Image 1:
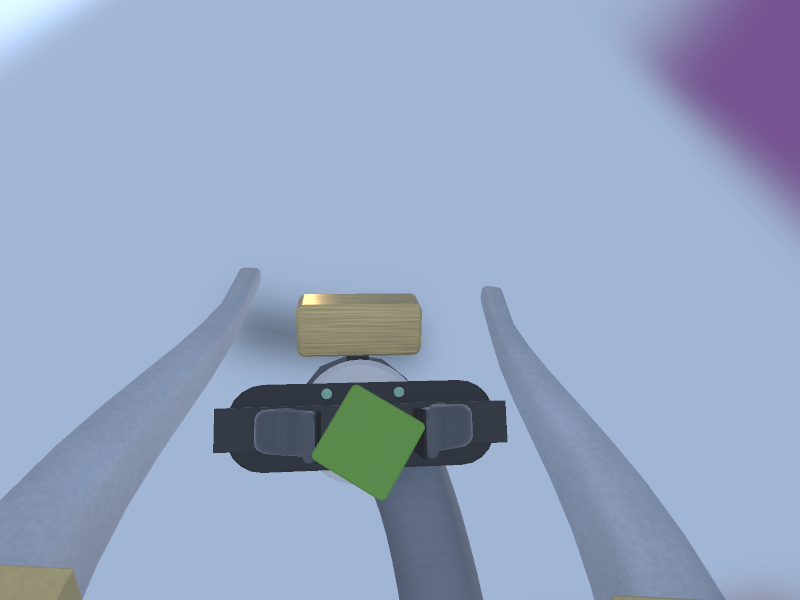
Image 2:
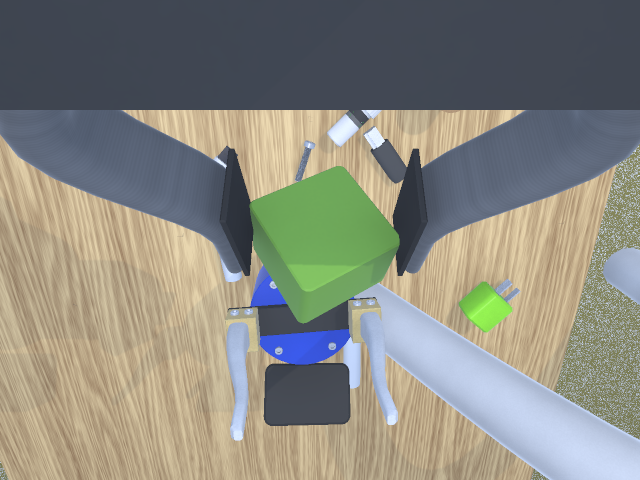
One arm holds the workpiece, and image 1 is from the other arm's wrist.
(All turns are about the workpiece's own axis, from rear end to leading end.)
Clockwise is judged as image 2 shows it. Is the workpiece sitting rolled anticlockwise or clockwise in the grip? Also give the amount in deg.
Anticlockwise, 32.0 deg
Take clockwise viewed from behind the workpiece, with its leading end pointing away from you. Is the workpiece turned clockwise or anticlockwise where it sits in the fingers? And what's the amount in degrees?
Anticlockwise, 32.0 deg
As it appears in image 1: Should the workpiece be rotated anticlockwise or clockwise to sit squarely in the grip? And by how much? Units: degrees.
Anticlockwise, 32.0 deg
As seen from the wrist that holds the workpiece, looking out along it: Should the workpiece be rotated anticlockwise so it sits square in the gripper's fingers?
No
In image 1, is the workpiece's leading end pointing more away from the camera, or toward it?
Toward
